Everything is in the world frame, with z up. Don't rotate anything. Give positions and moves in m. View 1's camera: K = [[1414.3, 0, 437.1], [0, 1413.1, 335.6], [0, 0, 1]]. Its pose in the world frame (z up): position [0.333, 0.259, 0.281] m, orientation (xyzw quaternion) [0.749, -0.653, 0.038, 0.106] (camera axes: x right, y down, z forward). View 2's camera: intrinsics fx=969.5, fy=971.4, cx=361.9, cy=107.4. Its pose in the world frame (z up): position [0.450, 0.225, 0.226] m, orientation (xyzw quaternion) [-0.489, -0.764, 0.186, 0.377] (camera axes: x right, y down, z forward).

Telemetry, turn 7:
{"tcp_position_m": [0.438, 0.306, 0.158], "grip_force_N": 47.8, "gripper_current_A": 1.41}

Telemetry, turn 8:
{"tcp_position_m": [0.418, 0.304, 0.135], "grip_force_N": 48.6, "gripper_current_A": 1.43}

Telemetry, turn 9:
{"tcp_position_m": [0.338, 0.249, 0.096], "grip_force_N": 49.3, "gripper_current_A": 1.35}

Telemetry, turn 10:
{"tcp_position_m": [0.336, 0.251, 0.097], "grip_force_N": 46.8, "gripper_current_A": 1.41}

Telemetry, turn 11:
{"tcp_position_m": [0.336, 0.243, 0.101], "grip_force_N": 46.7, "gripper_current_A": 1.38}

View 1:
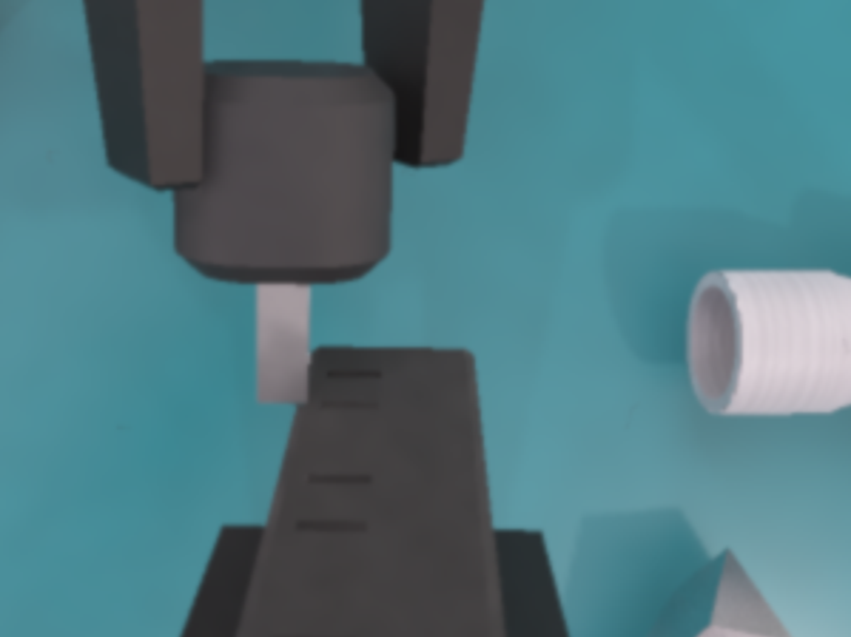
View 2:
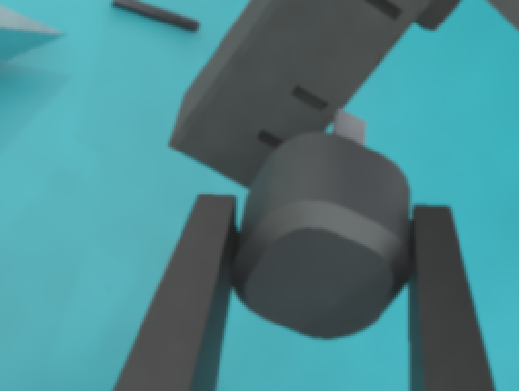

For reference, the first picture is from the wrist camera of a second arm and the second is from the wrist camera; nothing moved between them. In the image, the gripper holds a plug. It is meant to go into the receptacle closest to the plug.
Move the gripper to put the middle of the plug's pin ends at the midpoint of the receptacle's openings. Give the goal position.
[0.337, 0.234, 0.101]

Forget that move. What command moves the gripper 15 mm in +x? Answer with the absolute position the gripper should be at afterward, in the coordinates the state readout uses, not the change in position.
[0.351, 0.243, 0.101]

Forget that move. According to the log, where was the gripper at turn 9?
[0.338, 0.249, 0.096]
